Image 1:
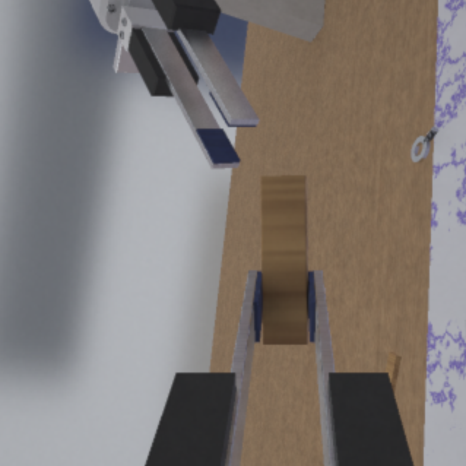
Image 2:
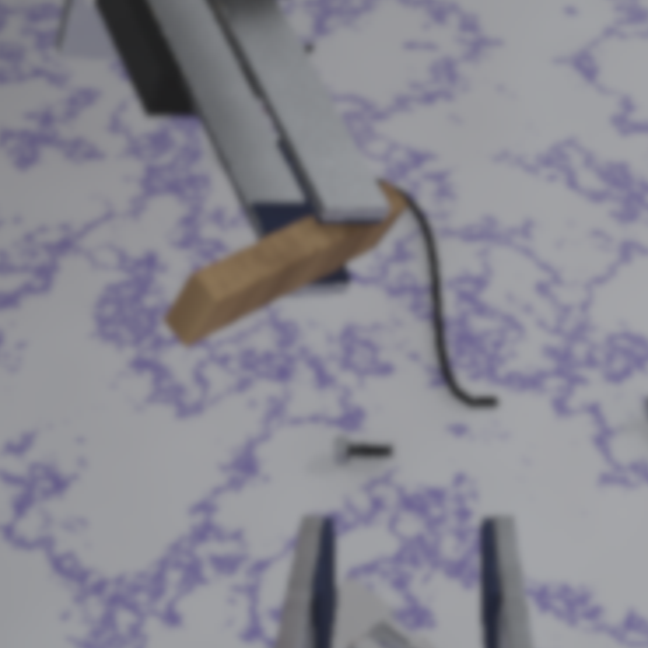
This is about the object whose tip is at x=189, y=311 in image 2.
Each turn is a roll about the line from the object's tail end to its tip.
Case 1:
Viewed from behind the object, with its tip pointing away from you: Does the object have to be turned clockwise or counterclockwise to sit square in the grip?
Clockwise
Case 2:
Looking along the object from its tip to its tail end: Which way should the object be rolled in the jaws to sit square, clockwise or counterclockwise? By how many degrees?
8° counterclockwise
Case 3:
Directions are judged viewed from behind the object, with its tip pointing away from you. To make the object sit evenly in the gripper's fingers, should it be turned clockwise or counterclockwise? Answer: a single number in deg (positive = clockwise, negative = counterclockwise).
+8
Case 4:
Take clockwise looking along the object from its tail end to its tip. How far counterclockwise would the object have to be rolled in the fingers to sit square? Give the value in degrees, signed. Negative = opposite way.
-8
